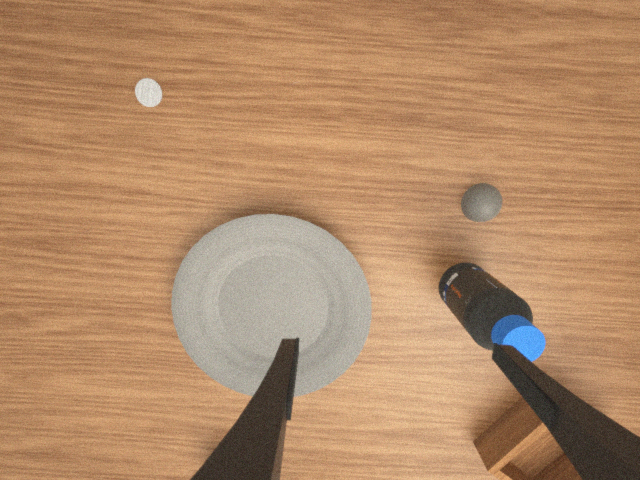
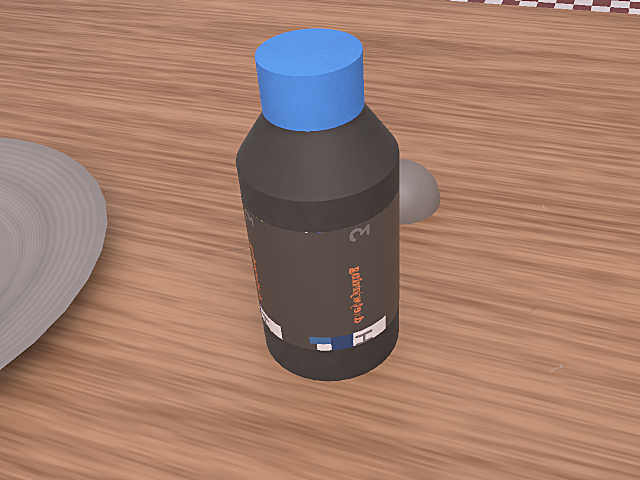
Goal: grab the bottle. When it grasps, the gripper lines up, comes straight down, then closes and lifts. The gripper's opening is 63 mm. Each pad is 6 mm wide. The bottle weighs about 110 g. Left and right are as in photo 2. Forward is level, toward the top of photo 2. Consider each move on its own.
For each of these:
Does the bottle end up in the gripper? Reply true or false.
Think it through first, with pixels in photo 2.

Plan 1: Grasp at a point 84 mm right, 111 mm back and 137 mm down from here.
Open fingertips: (205, 178) and (432, 209)
Their height above the table: 73 mm
Way in: clear.
The fingers overlap it by 9 mm from their tips.
They meet a corner or a slope.
That's too steep for friction to hold.
Answer: false

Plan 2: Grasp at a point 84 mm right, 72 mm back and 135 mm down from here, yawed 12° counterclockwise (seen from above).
Open fingertips: (212, 114) and (419, 113)
Their height above the table: 75 mm
Way in: clear.
The fingers overlap it by 10 mm from their tips.
They meet a corner or a slope.
That's too steep for friction to hold.
Answer: false
